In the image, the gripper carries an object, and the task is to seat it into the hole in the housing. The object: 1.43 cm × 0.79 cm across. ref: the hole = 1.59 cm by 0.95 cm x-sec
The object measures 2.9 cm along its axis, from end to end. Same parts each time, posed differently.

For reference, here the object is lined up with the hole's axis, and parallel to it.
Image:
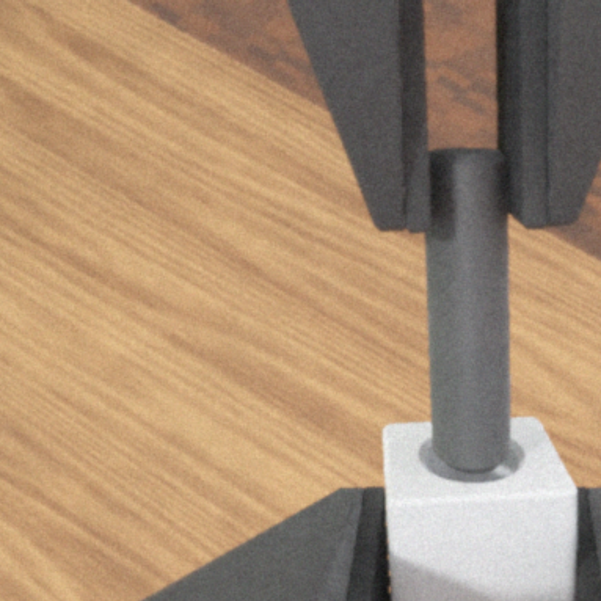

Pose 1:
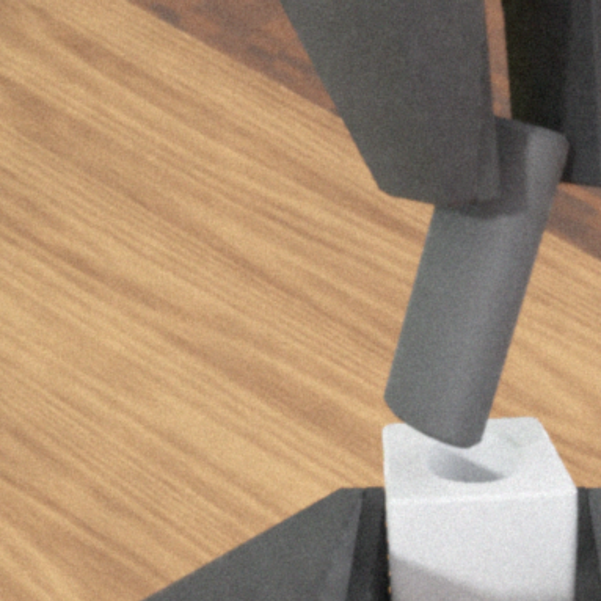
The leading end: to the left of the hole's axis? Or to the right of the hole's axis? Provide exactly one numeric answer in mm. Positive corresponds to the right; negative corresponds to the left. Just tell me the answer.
-4.0
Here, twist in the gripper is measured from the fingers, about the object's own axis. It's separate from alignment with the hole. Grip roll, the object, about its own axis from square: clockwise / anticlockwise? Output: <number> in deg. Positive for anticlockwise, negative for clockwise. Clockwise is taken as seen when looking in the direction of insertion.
8.5
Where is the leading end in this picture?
(429, 423)
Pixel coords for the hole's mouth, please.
(471, 453)

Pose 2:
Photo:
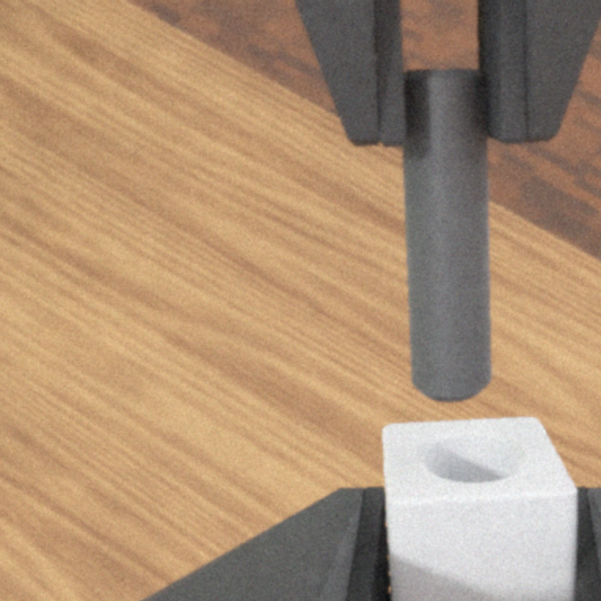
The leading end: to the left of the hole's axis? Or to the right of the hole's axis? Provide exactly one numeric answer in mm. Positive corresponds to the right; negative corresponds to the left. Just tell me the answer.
-1.8
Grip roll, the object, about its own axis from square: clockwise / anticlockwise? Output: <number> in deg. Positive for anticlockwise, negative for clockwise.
-5.6
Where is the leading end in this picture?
(451, 384)
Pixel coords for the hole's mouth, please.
(471, 453)

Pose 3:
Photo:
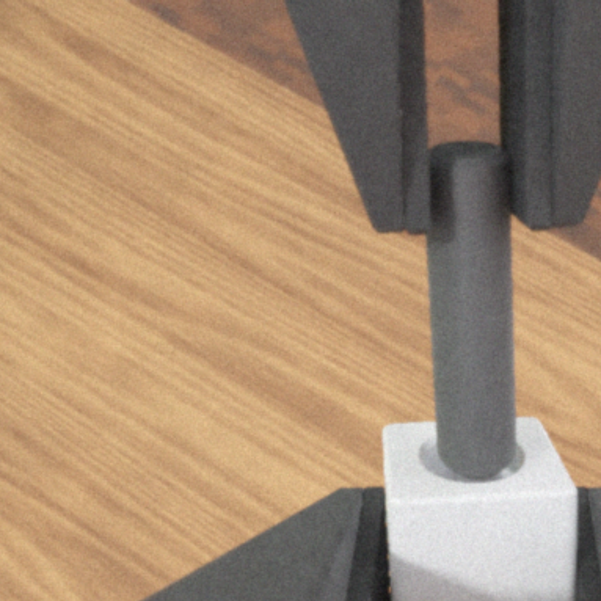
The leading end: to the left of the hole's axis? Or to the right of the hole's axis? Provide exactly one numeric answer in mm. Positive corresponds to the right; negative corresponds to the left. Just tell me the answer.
0.5
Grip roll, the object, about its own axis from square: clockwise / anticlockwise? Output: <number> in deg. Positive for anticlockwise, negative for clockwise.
-3.1
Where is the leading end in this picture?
(476, 453)
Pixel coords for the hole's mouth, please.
(471, 453)

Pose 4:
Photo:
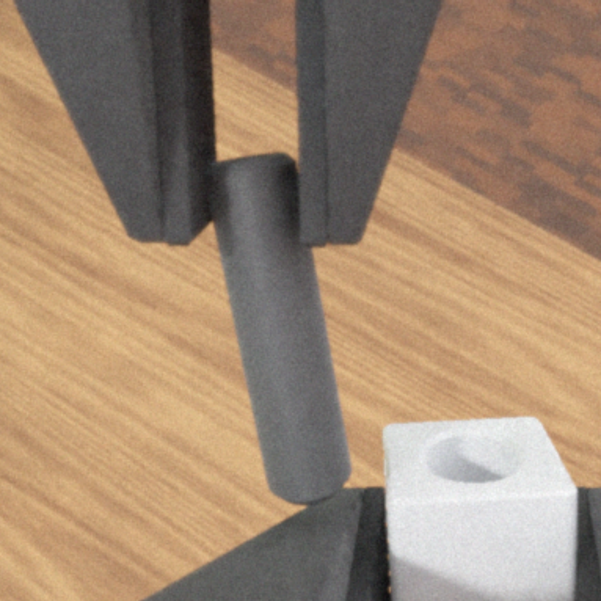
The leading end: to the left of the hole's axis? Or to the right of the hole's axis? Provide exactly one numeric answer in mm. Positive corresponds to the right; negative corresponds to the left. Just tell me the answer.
-15.5
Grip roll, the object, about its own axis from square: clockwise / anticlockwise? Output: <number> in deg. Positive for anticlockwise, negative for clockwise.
4.1
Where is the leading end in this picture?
(311, 481)
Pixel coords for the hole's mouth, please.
(471, 453)

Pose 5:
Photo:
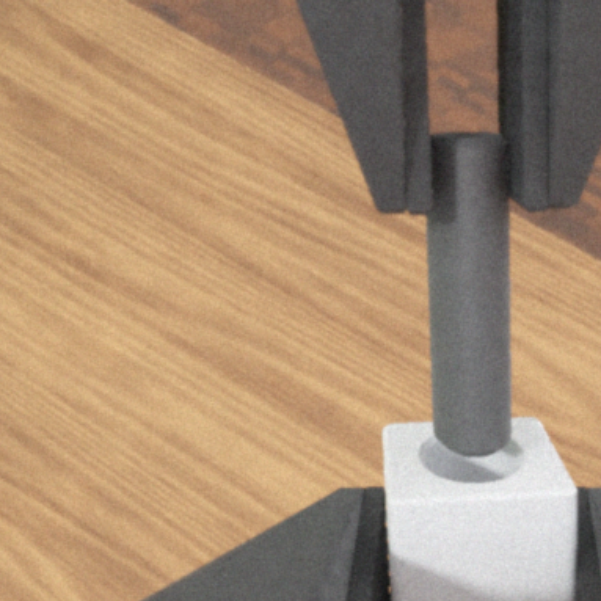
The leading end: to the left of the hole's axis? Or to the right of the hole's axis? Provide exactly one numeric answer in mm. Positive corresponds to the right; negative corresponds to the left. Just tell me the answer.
0.1
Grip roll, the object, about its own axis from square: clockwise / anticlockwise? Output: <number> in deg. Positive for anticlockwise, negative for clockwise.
0.0
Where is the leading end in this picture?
(472, 436)
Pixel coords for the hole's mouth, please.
(471, 453)

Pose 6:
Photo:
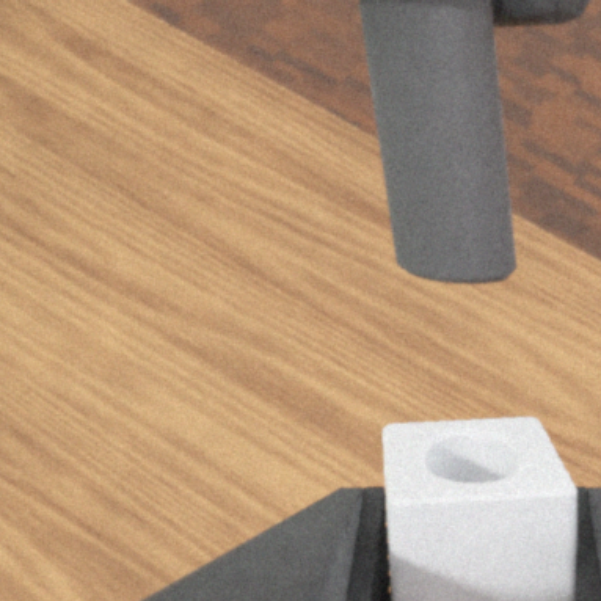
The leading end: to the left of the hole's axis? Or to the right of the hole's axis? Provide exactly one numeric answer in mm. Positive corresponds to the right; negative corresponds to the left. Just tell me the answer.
-1.1
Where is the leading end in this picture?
(455, 271)
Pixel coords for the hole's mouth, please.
(471, 453)

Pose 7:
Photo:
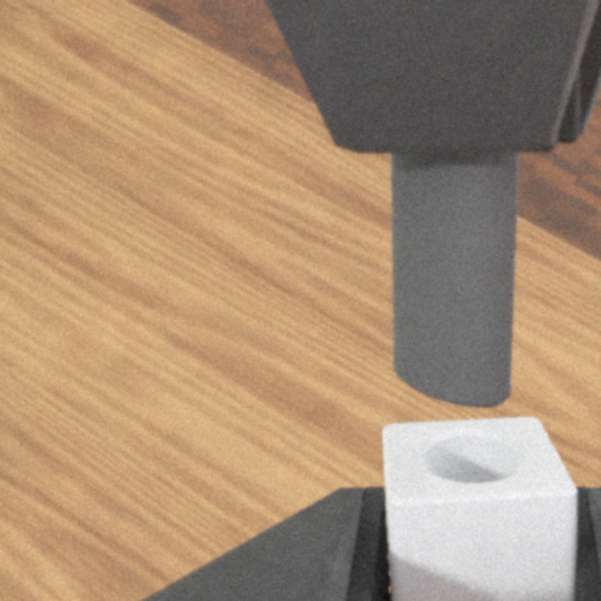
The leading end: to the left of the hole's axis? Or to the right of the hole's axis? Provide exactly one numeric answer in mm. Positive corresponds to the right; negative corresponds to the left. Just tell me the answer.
-1.9
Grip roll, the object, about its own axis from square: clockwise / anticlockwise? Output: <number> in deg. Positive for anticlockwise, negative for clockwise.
-30.3
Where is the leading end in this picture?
(450, 387)
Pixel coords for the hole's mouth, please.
(471, 453)
